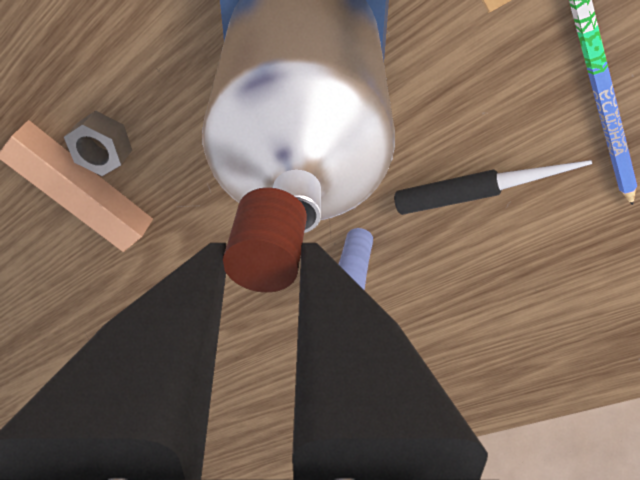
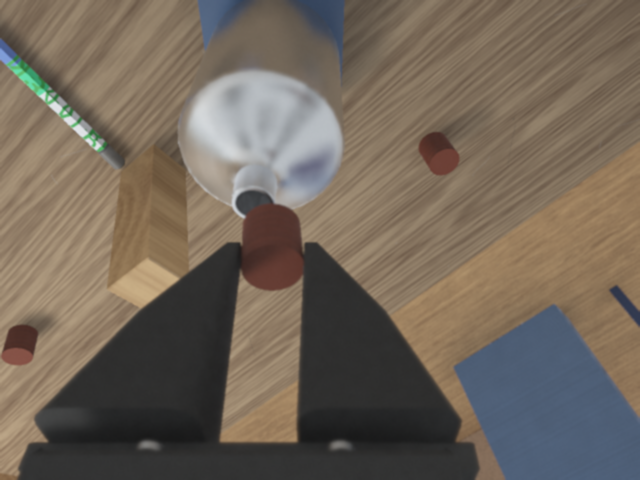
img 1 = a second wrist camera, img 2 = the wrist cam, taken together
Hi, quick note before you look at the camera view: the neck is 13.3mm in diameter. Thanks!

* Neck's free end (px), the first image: (295, 215)
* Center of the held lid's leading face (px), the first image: (272, 213)
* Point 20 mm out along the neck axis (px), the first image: (293, 269)
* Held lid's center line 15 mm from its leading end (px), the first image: (262, 256)
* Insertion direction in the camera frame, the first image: [0.00, -0.67, 0.74]
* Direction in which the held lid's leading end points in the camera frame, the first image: [0.09, -0.69, 0.72]
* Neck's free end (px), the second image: (253, 204)
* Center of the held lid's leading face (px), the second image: (271, 226)
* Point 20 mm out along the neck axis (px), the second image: (246, 249)
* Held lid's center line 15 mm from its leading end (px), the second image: (272, 259)
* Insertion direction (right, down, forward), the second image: [0.00, -0.67, 0.74]
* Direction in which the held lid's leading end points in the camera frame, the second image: [-0.09, -0.65, 0.76]
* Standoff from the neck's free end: 5 mm
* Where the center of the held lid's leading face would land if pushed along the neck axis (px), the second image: (272, 216)
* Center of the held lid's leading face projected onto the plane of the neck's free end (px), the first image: (273, 201)
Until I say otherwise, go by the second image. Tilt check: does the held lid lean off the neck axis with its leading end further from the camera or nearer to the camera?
Further
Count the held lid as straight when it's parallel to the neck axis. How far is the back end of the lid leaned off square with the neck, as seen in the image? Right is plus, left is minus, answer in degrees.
4.9°
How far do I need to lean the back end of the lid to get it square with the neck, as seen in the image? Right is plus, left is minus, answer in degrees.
-4.9°
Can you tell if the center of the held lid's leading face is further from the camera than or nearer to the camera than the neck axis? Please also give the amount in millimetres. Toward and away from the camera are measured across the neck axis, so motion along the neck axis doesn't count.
Further, 4 mm
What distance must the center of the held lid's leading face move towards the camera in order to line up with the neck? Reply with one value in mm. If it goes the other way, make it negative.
4
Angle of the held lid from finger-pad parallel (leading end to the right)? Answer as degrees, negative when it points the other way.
-5.3
